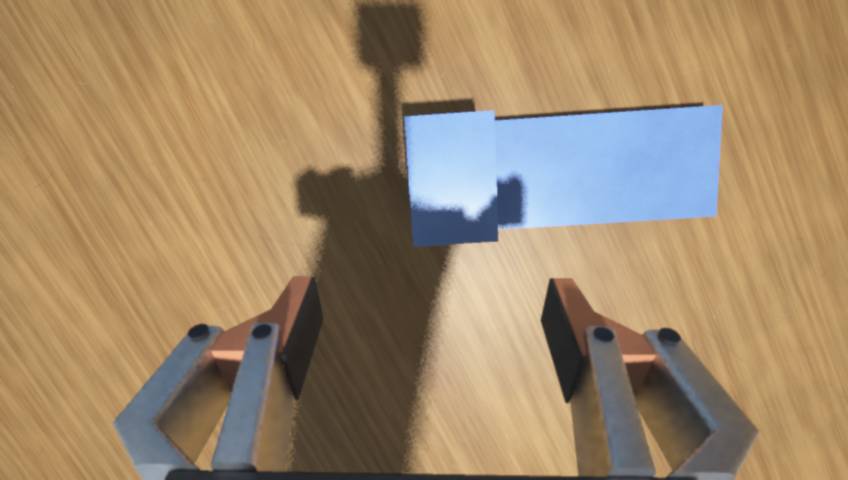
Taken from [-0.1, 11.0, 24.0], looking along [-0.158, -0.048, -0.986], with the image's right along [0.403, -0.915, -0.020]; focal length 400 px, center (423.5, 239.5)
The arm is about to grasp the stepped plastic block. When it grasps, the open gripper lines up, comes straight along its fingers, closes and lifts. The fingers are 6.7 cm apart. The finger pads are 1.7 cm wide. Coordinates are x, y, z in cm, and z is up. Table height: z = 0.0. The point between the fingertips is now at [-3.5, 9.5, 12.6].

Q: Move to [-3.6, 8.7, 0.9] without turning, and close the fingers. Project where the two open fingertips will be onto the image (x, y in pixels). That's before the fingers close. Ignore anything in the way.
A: [387, 244] and [501, 245]

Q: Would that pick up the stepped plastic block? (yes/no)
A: no

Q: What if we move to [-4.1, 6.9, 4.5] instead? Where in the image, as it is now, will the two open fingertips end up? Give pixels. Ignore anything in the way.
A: [408, 281] and [541, 282]

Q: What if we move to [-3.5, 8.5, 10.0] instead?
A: [365, 287] and [550, 288]
